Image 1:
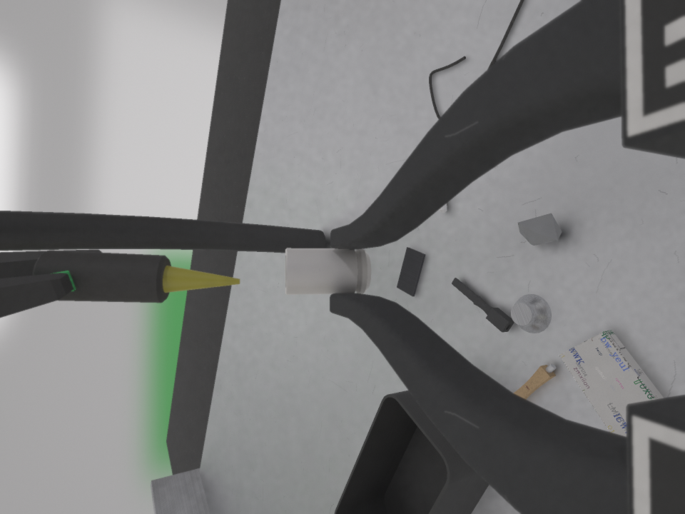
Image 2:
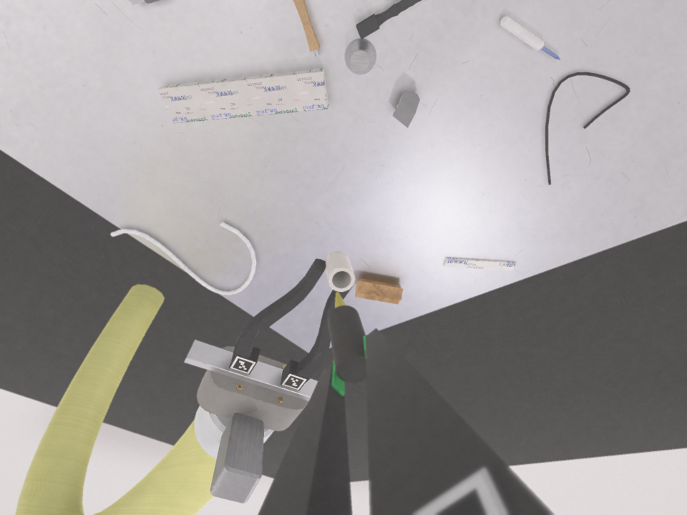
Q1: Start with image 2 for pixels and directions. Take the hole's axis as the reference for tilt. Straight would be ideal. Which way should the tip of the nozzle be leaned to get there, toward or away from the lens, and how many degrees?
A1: Away from the lens, 3°
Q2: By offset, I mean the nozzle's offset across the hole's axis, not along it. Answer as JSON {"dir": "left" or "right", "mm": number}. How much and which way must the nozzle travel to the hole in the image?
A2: {"dir": "right", "mm": 4}
